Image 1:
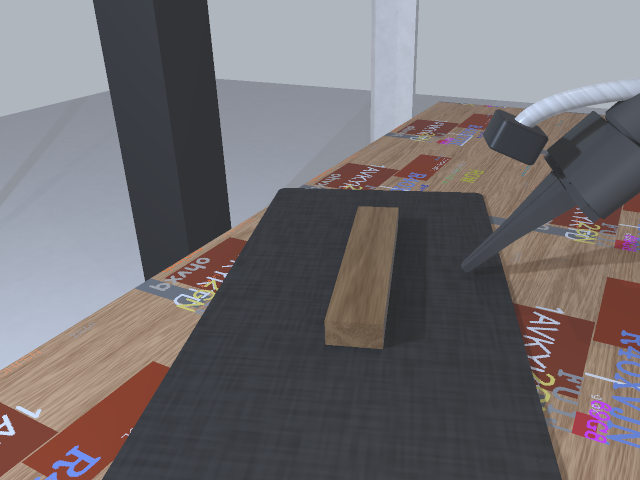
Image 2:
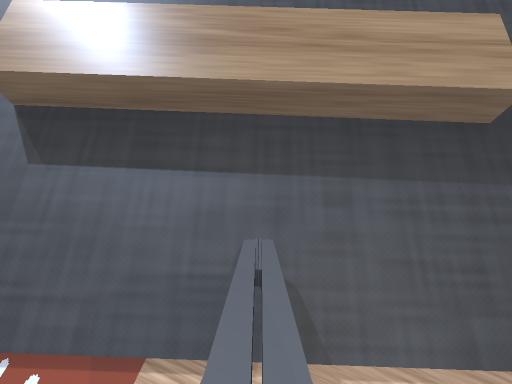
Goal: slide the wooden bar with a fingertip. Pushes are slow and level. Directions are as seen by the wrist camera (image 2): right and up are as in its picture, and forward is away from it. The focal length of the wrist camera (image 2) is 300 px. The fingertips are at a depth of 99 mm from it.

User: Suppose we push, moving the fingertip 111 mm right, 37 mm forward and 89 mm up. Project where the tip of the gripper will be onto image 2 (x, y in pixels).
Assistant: [502, 36]

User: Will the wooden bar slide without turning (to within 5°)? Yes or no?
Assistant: No
